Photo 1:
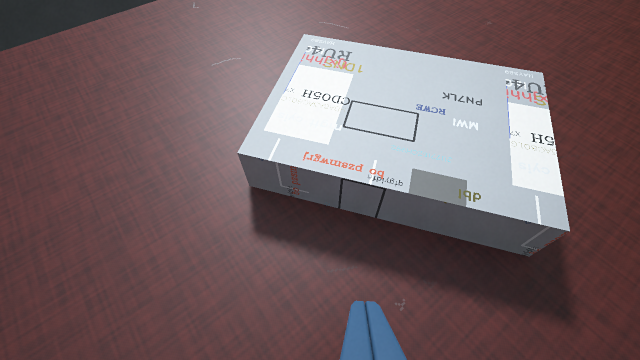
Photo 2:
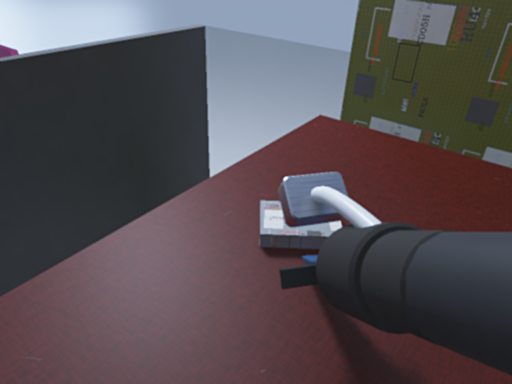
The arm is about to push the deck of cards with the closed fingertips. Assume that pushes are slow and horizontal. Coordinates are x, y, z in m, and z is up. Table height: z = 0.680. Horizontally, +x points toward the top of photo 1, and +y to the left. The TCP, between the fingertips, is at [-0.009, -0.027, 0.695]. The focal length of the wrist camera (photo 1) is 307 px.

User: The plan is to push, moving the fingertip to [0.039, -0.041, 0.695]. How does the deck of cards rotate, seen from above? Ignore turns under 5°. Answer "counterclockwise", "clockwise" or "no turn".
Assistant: no turn

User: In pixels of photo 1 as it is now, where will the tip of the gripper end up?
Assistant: [392, 157]

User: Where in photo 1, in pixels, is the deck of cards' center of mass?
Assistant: [399, 128]
